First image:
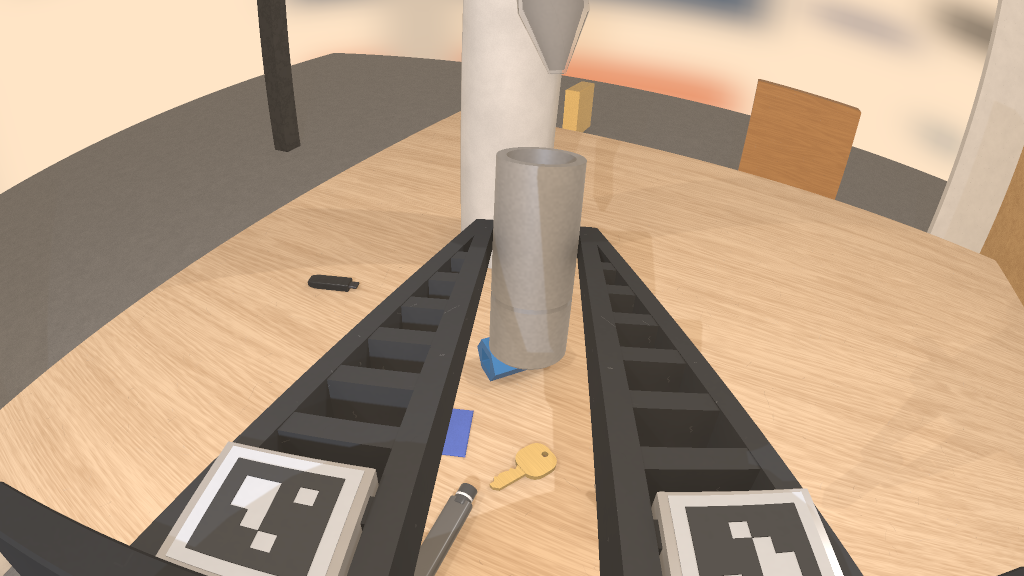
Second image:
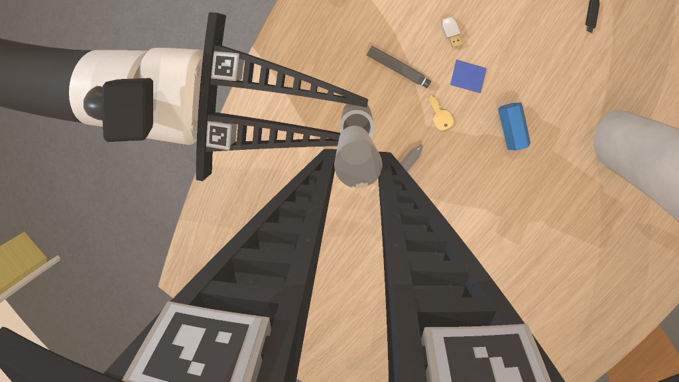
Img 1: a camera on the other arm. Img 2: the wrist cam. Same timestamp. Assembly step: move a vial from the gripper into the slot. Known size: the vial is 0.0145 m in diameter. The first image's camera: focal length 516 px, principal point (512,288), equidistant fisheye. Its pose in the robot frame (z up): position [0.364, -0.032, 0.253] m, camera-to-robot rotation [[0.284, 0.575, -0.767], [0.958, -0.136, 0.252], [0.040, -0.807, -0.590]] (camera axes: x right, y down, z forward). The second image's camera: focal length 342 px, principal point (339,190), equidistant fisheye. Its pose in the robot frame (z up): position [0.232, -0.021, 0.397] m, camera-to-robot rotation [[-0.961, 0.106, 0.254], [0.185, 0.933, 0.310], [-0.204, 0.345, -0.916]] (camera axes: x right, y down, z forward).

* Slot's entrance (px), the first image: (541,156)
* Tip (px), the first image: (556,73)
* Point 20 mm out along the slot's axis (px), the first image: (547,63)
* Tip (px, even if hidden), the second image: (353,137)
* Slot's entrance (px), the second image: (356,127)
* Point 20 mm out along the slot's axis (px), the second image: (356,135)
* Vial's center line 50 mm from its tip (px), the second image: (356,154)
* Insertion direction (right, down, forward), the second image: [0.05, -0.38, 0.93]
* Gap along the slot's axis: 0.0181 m
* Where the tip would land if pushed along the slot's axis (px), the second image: (354,130)
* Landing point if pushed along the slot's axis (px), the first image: (550,157)
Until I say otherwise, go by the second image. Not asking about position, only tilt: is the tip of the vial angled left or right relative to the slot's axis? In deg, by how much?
Left, 1°
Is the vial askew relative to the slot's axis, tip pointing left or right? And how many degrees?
Left, 1°
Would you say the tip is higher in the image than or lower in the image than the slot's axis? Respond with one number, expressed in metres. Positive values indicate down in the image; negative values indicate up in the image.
0.0018
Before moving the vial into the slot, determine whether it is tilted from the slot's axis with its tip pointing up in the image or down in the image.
Down
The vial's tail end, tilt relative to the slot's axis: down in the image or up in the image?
Up
